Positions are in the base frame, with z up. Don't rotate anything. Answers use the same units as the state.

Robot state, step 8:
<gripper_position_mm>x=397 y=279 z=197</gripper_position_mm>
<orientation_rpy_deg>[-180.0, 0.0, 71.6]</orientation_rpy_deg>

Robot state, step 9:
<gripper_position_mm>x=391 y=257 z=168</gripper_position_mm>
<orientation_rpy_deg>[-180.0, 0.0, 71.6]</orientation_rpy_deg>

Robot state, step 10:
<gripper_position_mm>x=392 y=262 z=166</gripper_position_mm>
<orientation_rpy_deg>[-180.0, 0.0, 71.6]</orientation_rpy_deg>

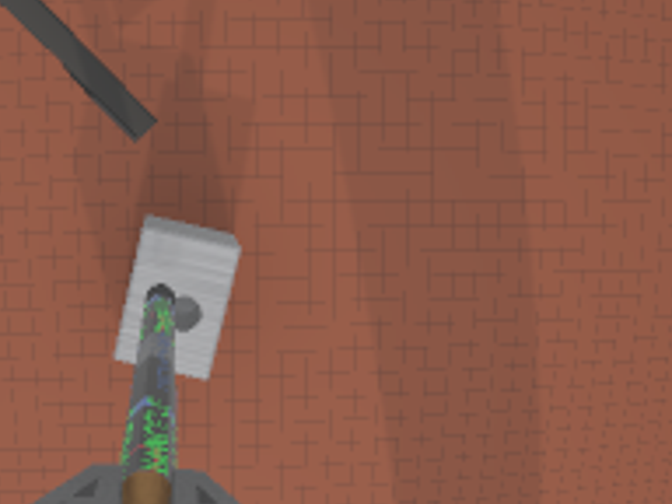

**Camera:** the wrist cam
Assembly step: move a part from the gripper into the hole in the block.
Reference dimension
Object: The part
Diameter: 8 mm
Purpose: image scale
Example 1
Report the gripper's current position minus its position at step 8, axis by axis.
x=-5 y=-17 z=-31
